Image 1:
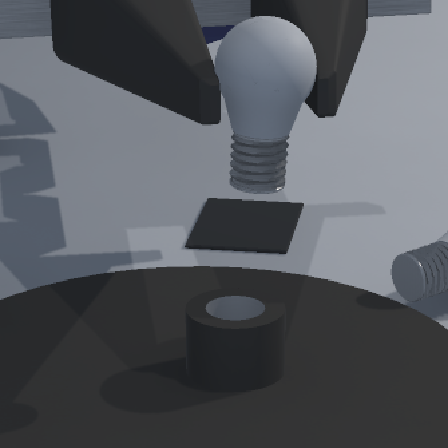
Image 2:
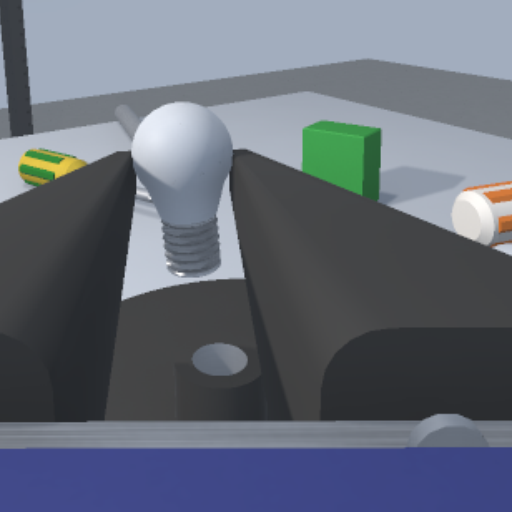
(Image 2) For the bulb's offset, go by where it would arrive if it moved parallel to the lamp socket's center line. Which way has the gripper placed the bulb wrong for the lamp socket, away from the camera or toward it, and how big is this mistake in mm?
Toward the camera, 4.7 mm.
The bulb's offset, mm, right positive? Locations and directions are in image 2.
-5.1 mm
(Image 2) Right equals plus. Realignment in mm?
5.1 mm
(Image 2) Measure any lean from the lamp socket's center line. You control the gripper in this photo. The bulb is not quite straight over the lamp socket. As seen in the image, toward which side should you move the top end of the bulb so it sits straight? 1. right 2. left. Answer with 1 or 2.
1
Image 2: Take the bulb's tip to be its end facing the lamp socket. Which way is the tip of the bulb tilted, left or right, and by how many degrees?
Right, 3.9 degrees
